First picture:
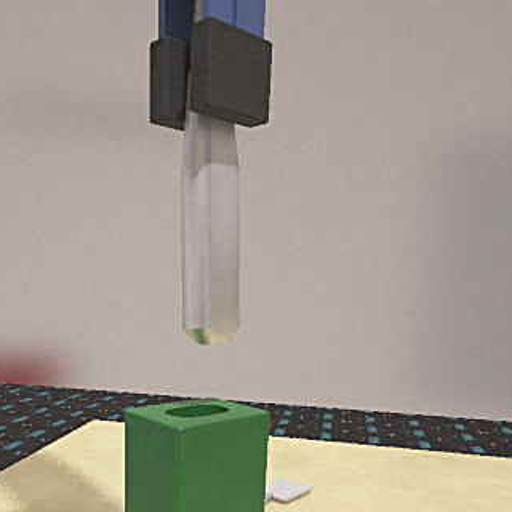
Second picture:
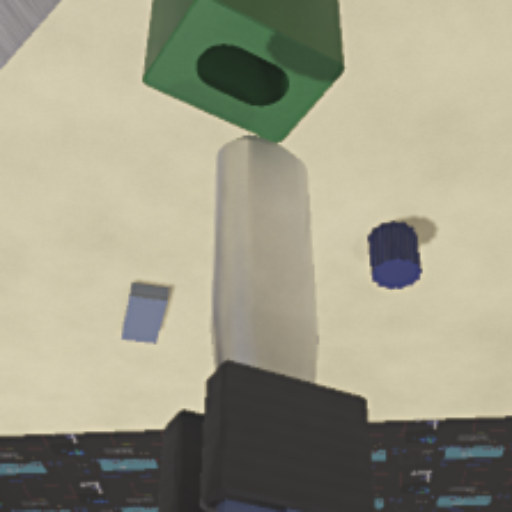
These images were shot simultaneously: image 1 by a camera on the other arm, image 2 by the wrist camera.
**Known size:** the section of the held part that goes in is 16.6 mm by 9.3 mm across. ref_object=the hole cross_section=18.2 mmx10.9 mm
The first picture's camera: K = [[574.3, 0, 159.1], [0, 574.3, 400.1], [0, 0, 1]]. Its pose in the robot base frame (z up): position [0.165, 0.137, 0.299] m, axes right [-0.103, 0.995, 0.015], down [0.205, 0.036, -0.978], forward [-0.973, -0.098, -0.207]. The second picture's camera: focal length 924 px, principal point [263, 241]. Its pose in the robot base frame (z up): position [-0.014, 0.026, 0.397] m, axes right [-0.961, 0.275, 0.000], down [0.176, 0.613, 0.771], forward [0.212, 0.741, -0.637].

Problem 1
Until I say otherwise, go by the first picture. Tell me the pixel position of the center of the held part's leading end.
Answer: [211, 342]
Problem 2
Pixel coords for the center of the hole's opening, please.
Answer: [197, 410]
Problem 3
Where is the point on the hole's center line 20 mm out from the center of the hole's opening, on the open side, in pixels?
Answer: [199, 332]
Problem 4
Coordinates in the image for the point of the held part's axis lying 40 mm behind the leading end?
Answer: [210, 178]
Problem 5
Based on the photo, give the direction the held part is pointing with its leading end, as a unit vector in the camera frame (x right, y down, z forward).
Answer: [0.02, 0.98, 0.18]
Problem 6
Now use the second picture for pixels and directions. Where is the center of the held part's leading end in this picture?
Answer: [261, 151]
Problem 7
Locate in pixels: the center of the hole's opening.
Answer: [243, 76]
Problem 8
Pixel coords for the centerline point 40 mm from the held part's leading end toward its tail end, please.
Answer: [265, 338]
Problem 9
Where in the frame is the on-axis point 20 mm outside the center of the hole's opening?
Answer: [241, 153]
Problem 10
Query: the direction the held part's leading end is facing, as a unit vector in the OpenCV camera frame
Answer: [-0.01, -0.74, 0.67]
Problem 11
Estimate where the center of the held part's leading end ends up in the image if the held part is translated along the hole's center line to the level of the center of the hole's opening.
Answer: [261, 85]
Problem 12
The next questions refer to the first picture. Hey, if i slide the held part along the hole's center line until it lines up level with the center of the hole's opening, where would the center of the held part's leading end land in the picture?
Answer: [209, 408]
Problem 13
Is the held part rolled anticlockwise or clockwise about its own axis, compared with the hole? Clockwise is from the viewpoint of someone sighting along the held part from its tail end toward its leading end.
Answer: Anticlockwise
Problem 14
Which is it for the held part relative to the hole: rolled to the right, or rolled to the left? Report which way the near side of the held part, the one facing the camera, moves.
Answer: Right
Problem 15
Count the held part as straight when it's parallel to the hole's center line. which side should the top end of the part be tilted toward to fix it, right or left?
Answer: right
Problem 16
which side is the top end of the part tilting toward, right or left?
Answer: left
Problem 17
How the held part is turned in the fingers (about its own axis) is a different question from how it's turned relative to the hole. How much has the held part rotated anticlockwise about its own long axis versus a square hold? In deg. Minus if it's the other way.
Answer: -1
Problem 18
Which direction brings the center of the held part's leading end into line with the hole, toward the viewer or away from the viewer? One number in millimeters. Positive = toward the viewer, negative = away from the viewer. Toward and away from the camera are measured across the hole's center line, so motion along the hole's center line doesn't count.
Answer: 2.7
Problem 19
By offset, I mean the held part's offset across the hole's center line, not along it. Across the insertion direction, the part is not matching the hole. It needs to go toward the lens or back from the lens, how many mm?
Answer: Toward the lens, 2.7 mm.
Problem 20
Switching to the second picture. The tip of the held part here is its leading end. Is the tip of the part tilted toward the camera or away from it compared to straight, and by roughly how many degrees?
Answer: Away from the camera, 3°
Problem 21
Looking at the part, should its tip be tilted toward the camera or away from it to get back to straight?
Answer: toward
